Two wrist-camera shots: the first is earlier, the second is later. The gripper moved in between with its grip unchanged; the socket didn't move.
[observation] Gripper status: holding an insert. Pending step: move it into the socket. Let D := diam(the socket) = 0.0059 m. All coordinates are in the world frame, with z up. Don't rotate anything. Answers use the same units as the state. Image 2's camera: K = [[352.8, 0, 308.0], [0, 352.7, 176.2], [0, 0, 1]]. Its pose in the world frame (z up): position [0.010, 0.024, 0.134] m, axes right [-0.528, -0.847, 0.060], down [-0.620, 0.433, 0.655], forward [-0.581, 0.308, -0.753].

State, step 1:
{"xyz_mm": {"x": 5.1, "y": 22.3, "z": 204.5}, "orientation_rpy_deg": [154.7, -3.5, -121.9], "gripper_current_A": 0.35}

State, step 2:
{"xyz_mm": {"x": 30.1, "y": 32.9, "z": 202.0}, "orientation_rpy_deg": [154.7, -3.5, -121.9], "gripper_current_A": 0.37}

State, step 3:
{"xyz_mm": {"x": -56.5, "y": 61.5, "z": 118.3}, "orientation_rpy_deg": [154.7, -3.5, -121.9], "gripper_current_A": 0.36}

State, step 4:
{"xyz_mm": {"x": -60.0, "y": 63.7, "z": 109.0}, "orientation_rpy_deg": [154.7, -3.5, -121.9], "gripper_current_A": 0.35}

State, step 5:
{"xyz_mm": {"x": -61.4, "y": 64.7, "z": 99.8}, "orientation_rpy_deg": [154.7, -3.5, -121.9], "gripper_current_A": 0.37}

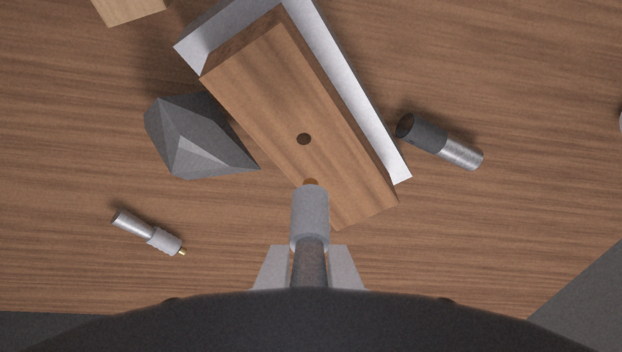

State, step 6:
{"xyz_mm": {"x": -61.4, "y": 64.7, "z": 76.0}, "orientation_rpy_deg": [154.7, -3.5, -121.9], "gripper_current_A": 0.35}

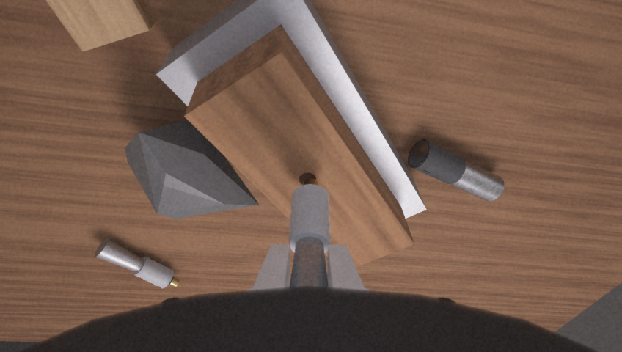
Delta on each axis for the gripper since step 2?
{"x": -91.5, "y": 31.8, "z": -126.0}

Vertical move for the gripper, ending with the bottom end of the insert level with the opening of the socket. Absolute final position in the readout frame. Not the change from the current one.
{"x": -61.4, "y": 64.7, "z": 74.6}
